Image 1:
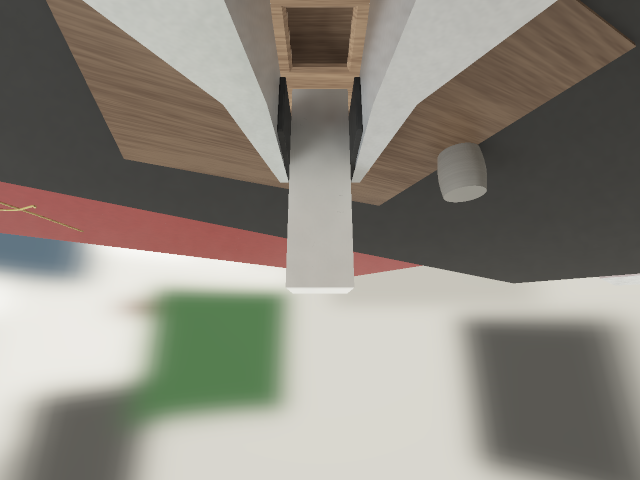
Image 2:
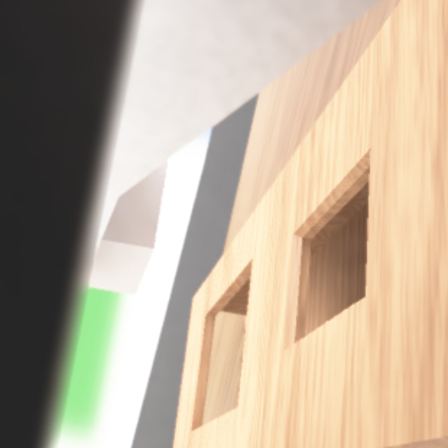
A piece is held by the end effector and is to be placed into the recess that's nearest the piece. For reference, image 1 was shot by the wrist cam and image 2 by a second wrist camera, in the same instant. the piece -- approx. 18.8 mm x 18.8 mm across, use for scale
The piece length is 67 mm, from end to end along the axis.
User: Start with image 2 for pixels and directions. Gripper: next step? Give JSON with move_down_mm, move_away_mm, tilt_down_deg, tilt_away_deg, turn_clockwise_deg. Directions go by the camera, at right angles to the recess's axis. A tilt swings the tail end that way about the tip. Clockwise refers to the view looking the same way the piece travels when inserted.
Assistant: {"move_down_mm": 0.0, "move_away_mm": 0.2, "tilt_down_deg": 0, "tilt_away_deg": 0, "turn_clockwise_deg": 0}
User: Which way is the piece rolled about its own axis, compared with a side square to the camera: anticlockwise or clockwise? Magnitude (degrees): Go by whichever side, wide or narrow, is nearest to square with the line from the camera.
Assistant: 32° anticlockwise
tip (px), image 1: (320, 108)
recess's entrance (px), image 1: (319, 43)
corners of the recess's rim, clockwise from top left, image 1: (285, 10), (353, 10), (347, 69), (292, 69)
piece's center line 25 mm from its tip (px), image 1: (320, 168)
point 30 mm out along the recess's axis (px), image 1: (319, 104)
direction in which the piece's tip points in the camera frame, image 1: [0.00, -0.96, 0.27]
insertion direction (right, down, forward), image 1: [0.00, -0.96, 0.27]
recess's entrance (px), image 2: (322, 259)
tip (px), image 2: (151, 229)
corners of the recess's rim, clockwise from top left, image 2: (365, 160), (360, 292), (287, 342), (295, 236)
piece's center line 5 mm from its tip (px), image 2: (125, 225)
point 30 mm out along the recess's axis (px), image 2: (162, 231)
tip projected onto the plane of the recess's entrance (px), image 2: (323, 260)
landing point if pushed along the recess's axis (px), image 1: (320, 42)
